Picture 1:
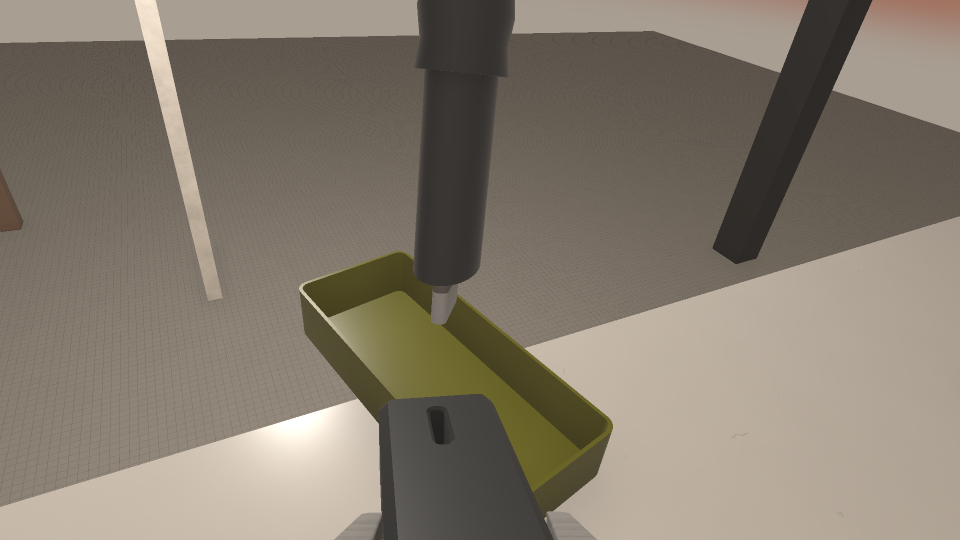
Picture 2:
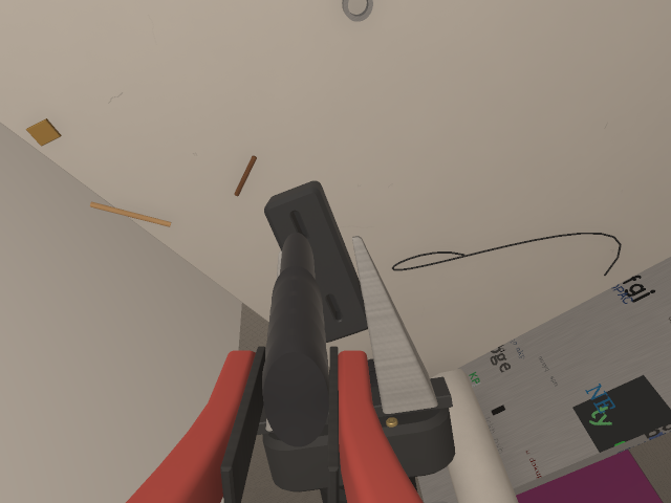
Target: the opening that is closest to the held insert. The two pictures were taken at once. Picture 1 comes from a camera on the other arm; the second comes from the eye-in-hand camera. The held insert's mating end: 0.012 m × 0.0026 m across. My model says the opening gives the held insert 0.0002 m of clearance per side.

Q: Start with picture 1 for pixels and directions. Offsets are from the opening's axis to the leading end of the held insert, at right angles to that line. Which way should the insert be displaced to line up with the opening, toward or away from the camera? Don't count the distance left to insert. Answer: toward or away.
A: away
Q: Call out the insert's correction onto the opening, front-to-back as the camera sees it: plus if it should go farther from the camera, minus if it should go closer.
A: +2.8 mm
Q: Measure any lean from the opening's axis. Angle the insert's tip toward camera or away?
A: toward
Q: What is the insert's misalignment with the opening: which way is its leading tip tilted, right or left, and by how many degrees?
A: Left, 3 degrees
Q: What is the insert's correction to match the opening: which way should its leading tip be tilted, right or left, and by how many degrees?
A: Right, 3 degrees
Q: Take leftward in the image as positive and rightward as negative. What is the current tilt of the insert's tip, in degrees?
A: 3°
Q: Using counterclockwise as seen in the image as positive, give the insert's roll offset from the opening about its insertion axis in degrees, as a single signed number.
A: -19
